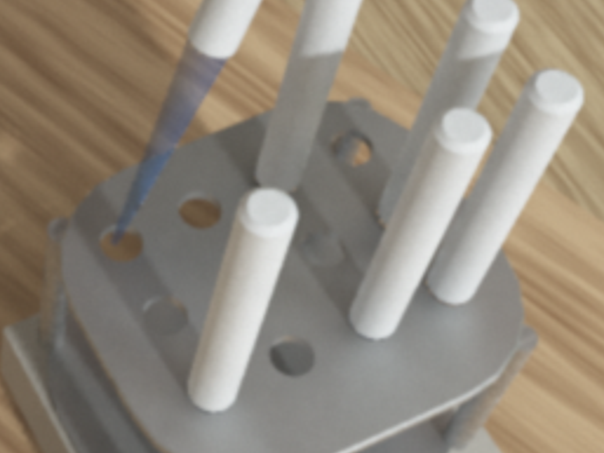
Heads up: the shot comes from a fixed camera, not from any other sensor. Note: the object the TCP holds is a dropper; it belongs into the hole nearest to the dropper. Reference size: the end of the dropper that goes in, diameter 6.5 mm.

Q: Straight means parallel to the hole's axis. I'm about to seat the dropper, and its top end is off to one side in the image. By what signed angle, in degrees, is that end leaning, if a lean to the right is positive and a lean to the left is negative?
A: 12°
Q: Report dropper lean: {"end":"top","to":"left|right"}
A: {"end":"top","to":"right"}
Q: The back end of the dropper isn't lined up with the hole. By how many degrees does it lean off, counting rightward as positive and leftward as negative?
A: +12°
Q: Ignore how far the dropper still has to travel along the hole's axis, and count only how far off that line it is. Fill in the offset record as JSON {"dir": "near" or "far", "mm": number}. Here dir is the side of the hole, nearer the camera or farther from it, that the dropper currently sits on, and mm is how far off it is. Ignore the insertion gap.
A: {"dir": "near", "mm": 1}
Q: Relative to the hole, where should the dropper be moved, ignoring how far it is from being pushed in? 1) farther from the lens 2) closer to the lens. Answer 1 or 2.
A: 1
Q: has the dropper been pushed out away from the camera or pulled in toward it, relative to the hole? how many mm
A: pulled in toward the camera, 1 mm
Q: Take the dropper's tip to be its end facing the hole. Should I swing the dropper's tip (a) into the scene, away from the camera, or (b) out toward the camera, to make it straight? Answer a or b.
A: a
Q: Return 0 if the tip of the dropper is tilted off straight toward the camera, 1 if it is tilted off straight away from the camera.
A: 0
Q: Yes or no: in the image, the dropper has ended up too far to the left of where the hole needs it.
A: Yes
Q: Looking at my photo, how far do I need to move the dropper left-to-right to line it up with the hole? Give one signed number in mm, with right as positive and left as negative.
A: +1 mm
